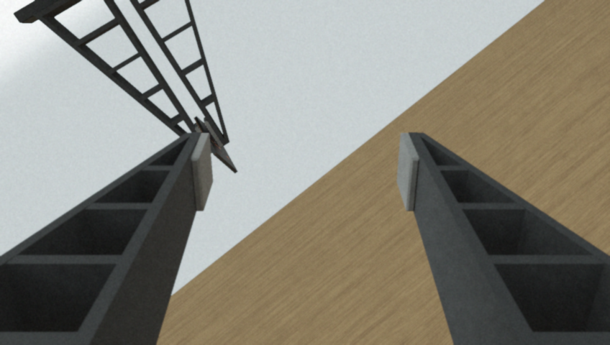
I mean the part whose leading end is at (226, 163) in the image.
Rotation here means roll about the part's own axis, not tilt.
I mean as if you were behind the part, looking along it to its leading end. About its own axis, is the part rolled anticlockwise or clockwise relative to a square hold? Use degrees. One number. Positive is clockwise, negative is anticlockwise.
8
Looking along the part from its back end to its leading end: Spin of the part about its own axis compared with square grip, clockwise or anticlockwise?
Clockwise
